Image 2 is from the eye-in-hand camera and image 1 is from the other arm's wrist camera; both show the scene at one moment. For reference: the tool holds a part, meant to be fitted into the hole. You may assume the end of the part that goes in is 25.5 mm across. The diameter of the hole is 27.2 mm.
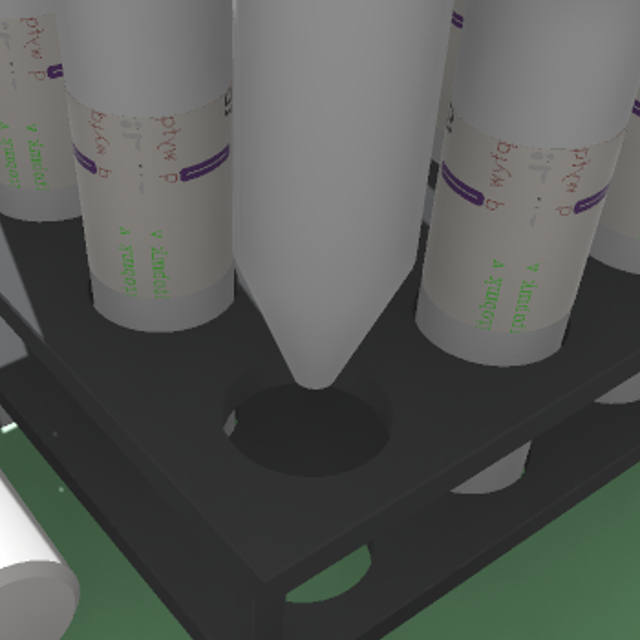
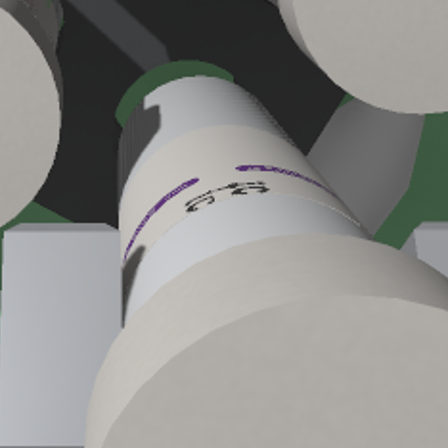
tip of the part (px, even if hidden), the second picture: [189, 130]
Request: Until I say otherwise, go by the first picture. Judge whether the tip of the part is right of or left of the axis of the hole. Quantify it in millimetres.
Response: right, 1 mm
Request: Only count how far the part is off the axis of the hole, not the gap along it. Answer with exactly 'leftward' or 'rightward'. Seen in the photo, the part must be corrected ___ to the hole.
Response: leftward
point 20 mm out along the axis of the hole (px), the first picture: [314, 312]
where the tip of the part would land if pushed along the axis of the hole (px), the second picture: [186, 122]
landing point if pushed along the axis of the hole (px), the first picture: [312, 403]
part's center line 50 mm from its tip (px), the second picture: [214, 200]
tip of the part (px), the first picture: [314, 375]
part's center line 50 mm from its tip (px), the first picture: [338, 51]
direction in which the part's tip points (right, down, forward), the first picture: [-0.01, 0.74, 0.68]
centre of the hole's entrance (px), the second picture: [186, 133]
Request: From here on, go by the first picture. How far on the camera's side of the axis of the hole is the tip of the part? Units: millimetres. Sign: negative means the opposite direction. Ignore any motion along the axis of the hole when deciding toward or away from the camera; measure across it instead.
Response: -2
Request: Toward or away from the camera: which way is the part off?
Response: Away from the camera
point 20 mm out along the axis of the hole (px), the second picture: [196, 163]
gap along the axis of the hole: 6 mm
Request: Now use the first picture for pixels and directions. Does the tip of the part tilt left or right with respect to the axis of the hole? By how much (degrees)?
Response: left, 0.1°
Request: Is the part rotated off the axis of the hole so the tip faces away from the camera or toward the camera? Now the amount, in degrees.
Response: toward, 3.5°
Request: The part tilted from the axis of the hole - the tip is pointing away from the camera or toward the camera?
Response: toward
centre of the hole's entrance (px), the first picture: [307, 412]
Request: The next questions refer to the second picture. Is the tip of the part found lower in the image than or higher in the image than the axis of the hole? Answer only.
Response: higher
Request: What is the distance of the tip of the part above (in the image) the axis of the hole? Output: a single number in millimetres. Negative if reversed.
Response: +2
